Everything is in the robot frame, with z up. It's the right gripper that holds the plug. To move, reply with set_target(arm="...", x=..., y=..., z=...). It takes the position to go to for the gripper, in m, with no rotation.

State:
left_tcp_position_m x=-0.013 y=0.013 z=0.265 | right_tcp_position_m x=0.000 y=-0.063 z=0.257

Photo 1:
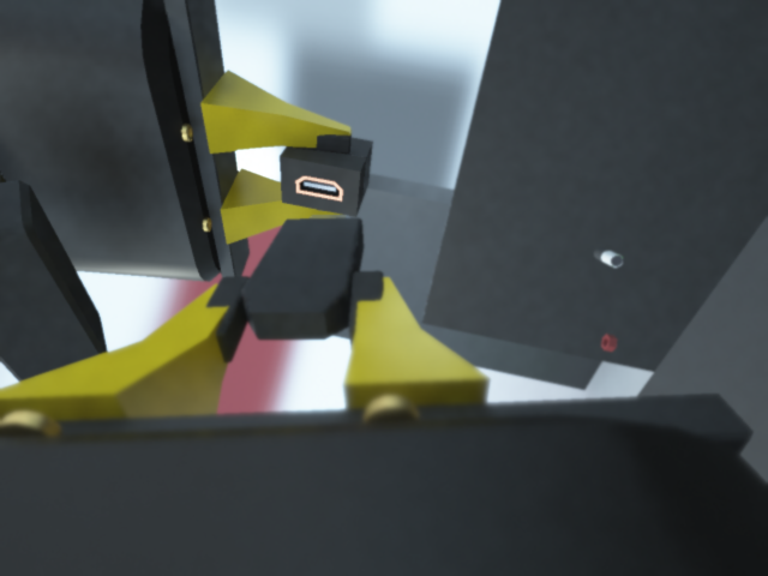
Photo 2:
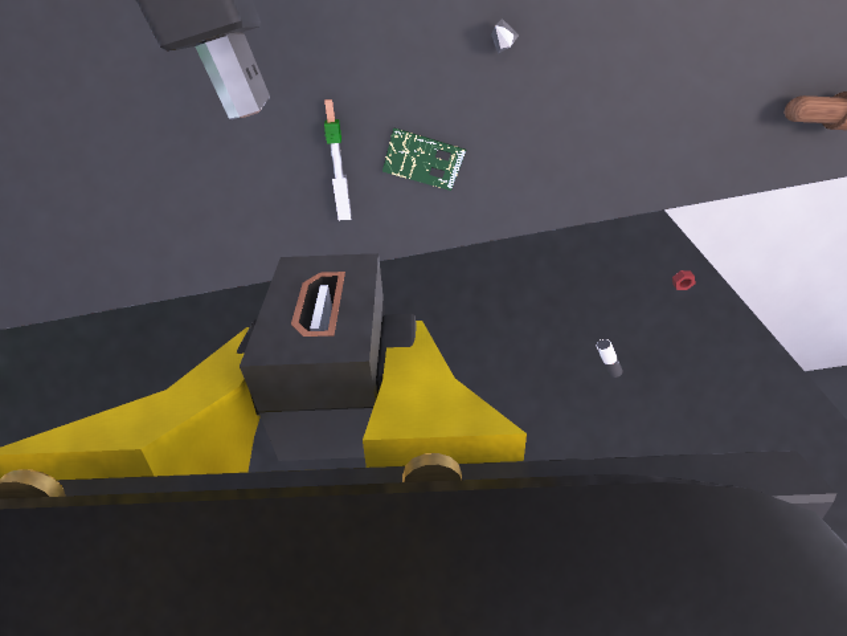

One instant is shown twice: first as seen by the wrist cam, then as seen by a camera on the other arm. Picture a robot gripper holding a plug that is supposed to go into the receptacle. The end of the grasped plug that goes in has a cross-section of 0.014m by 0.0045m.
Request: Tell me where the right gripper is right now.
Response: x=0.000 y=-0.063 z=0.257
